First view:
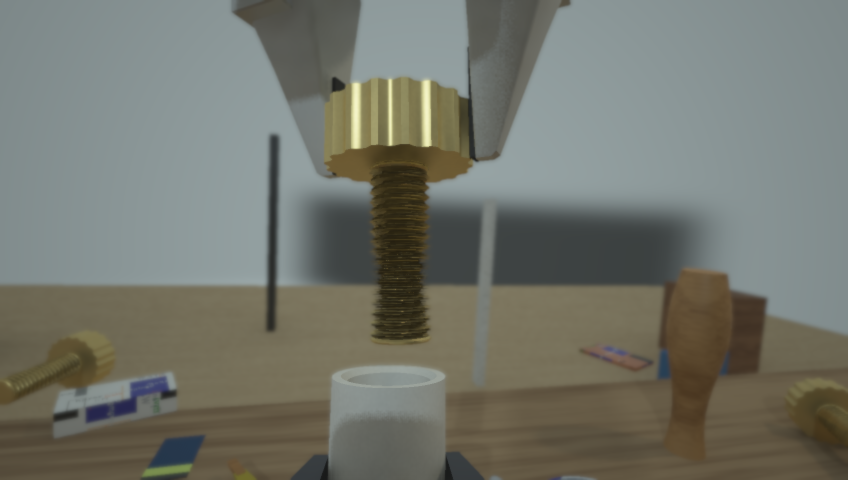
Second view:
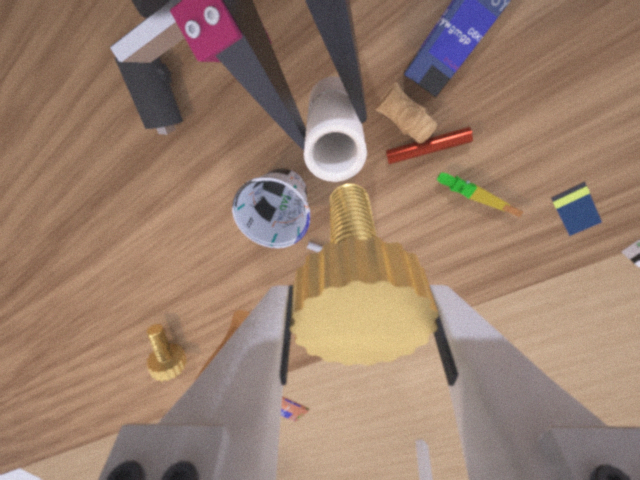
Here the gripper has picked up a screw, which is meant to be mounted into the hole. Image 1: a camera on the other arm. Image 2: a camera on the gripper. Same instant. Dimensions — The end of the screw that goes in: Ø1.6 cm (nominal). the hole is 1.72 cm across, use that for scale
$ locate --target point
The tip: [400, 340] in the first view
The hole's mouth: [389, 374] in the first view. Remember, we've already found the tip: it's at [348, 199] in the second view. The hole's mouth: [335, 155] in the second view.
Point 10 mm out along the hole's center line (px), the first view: [390, 325]
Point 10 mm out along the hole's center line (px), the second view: [335, 169]
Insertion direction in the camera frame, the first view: [-0.01, 0.99, -0.13]
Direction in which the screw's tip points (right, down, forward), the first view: [0.01, 1.00, -0.10]
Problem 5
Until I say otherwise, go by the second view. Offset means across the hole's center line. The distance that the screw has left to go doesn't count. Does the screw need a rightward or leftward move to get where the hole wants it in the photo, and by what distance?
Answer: Leftward, 4.1 mm
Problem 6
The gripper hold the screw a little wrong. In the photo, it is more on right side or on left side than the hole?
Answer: Right side
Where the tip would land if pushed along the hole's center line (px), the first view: [400, 360]
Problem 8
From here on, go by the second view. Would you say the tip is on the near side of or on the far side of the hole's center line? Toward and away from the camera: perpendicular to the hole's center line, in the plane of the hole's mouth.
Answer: Far side
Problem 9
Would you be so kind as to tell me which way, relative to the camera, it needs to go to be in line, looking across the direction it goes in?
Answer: Toward the camera
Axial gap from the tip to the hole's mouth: 4.8 mm
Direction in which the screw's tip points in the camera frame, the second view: [0.00, -0.66, 0.75]
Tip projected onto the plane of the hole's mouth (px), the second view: [348, 192]
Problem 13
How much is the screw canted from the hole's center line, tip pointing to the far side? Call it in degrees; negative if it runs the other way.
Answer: 2
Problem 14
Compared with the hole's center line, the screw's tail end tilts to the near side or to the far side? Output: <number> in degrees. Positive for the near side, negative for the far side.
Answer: 2
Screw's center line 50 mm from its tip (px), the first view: [399, 147]
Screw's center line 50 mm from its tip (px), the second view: [360, 300]
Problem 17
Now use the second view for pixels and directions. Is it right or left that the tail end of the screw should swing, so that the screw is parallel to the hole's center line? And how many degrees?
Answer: Left, 1°
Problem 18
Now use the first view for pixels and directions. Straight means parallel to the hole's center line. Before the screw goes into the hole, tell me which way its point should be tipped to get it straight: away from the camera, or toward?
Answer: Toward
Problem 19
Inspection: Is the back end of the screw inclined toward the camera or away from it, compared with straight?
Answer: The back end is inclined 2° toward the camera.
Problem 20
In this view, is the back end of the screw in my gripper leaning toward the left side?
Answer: Yes
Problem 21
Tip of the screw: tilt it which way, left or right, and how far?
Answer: 2° to the left
